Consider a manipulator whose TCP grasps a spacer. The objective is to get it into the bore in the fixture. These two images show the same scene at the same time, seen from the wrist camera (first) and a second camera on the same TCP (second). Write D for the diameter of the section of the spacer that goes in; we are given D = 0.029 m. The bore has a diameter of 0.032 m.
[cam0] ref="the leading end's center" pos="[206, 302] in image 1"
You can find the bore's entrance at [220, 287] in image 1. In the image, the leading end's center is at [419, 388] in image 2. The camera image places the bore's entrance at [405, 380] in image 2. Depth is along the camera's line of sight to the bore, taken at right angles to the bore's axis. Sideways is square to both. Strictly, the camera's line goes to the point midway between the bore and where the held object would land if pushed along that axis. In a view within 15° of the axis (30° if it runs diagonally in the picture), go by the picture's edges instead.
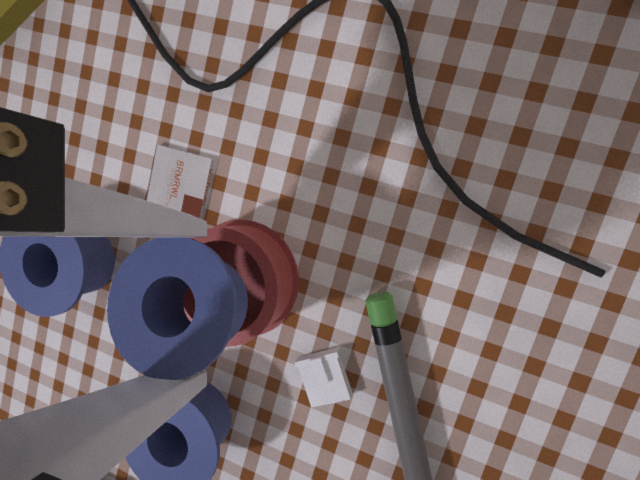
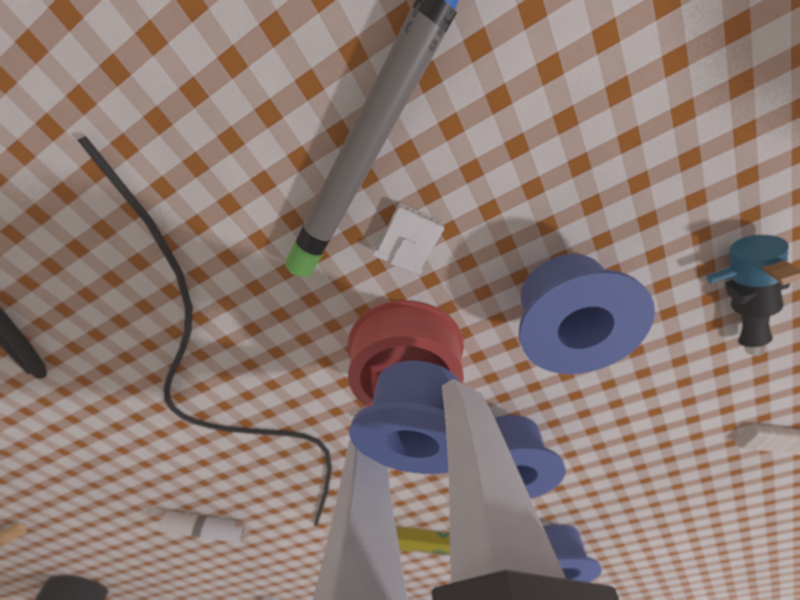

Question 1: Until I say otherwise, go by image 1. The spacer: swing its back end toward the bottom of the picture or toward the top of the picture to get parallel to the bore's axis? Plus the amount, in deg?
Down, 10 degrees
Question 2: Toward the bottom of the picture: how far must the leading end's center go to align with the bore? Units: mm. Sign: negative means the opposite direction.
-2.5
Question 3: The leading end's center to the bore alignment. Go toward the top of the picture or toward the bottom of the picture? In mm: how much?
Up, 2.5 mm
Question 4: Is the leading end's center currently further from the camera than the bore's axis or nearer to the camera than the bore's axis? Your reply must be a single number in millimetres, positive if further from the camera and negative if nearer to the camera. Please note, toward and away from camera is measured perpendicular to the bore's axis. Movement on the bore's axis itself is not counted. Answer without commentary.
+4.2
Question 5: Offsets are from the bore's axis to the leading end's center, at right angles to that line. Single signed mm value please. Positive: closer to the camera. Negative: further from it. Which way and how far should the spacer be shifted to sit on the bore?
4.2
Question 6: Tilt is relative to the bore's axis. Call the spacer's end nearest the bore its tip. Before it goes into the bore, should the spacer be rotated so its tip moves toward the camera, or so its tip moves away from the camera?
It should be rotated so its tip moves toward the camera.
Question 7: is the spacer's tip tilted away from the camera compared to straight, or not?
yes
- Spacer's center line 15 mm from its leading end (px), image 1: [179, 305]
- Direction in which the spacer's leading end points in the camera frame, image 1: [0.22, 0.11, 0.97]
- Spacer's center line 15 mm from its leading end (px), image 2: [414, 428]
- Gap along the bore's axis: 4.5 mm
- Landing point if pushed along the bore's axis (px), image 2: [419, 378]
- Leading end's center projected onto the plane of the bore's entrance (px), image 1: [213, 299]
